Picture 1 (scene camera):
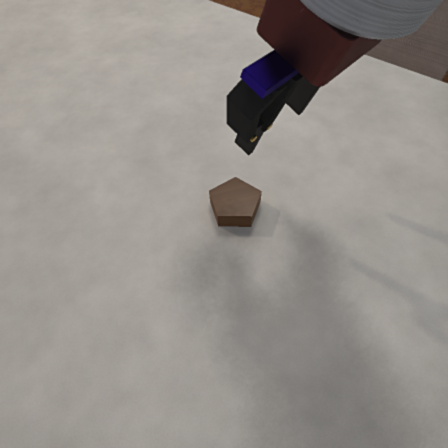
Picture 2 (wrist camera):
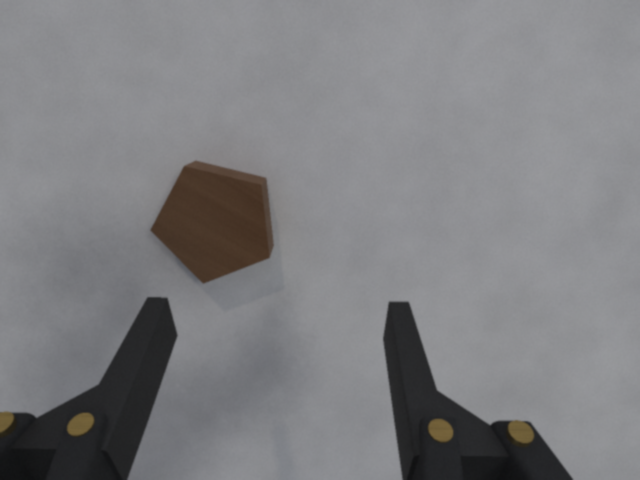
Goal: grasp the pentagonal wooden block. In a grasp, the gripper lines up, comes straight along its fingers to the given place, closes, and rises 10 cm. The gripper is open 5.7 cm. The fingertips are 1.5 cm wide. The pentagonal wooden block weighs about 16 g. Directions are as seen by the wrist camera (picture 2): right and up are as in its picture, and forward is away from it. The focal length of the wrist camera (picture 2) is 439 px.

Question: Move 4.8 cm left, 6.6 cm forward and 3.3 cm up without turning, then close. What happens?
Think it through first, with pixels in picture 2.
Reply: Open fingertips: (111, 209) and (247, 212)
Their height above the table: 0.9 cm
Way in: a finger hits the pentagonal wooden block at (257, 242).
Answer: A finger hits the pentagonal wooden block on the way in.

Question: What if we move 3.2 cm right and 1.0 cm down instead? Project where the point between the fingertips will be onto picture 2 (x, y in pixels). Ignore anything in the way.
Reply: (399, 358)

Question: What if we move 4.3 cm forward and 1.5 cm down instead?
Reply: (290, 339)

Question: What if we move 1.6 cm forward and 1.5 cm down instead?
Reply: (284, 358)

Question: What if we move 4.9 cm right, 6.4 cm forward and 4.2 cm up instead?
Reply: (413, 190)

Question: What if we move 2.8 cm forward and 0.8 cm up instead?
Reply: (287, 280)

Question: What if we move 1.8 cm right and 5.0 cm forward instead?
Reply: (338, 295)

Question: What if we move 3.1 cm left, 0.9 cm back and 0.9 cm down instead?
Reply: (150, 362)

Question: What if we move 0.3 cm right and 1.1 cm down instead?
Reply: (289, 361)
